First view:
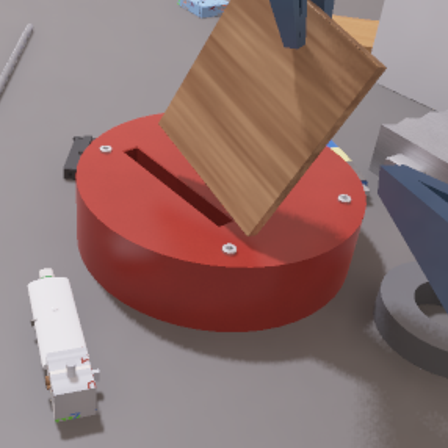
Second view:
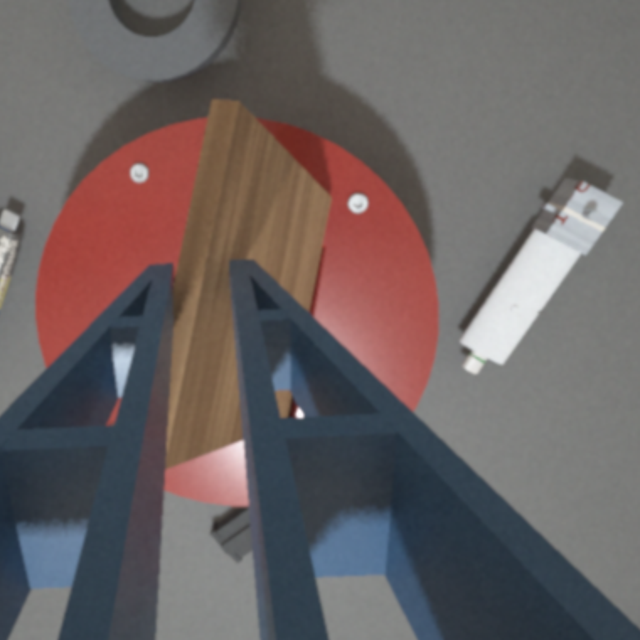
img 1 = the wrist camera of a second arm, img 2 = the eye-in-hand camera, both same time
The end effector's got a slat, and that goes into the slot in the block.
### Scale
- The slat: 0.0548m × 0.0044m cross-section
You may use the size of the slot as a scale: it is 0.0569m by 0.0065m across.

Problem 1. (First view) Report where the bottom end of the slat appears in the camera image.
[204, 176]

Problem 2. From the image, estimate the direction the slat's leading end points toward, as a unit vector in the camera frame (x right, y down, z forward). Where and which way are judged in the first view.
[-0.45, 0.71, 0.54]

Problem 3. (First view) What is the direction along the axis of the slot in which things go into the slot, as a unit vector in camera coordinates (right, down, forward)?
[-0.06, 0.83, 0.56]

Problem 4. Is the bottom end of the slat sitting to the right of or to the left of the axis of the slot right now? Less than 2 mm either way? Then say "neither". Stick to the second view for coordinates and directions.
neither

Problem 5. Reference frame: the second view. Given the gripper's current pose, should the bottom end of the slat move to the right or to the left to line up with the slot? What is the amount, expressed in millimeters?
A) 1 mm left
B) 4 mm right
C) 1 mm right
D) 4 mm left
A

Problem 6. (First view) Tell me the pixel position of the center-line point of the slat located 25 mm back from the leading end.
[243, 119]

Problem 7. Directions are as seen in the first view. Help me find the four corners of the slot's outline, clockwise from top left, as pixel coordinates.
[123, 150], [137, 146], [233, 219], [219, 225]

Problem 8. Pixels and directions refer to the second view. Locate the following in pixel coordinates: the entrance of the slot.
[293, 352]

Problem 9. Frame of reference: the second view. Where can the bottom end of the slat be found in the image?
[300, 309]

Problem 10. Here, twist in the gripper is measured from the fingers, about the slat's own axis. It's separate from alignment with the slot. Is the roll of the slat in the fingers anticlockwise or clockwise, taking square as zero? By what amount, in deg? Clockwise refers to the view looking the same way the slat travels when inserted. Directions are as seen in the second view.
16° clockwise

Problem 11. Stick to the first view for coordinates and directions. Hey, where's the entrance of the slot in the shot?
[174, 183]

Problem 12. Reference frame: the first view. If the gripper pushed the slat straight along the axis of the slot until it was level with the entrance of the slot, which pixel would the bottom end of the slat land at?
[201, 202]

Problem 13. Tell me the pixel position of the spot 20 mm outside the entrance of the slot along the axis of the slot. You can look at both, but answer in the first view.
[179, 133]

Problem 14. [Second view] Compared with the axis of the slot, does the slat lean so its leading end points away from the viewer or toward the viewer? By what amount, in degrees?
19° away

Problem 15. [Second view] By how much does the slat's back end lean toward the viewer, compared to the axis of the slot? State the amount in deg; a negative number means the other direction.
+19

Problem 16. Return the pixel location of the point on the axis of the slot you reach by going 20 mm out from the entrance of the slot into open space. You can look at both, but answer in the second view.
[292, 381]

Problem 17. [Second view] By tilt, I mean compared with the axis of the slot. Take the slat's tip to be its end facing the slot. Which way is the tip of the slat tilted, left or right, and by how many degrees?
Right, 15 degrees

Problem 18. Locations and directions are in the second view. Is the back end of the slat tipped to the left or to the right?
left

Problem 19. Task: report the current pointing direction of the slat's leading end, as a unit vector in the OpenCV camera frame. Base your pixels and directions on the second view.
[0.39, 0.09, 0.92]

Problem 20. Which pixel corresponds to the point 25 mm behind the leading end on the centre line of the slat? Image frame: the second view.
[268, 301]

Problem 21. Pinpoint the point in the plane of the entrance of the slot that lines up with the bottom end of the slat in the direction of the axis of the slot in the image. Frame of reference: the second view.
[300, 298]

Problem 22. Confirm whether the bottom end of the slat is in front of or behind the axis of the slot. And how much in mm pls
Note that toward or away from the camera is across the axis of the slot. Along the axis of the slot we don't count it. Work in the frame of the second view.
15 mm in front

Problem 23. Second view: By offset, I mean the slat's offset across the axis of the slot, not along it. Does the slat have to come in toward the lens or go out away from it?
out
